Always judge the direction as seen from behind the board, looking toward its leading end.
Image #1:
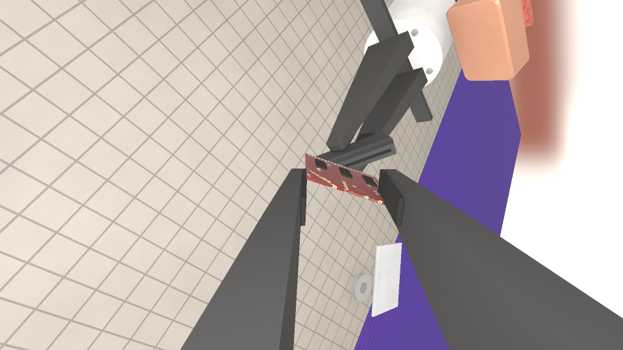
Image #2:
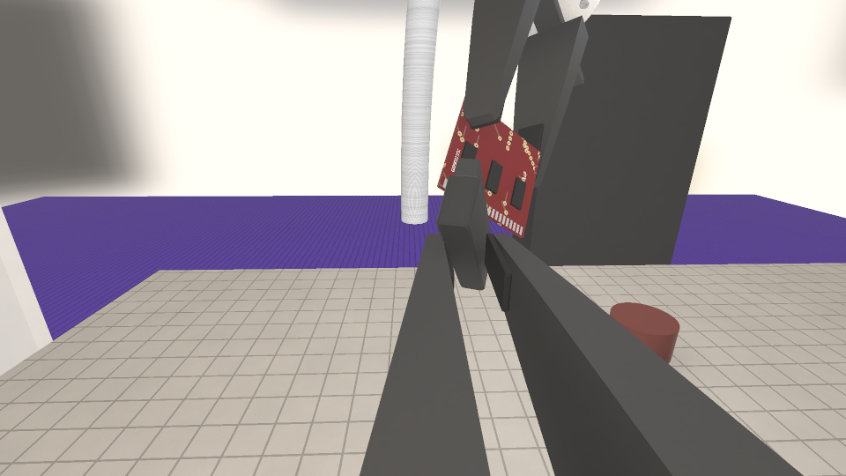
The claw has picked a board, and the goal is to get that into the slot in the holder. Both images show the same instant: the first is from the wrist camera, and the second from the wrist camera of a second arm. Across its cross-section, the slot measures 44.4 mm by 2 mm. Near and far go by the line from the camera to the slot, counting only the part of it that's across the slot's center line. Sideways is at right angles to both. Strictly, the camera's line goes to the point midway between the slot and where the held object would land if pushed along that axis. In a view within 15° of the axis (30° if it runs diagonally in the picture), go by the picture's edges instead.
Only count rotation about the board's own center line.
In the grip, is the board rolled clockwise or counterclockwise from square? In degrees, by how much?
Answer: Clockwise, 19°
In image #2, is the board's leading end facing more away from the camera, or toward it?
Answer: Toward
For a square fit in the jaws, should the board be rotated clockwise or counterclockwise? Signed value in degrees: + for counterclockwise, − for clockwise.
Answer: 19
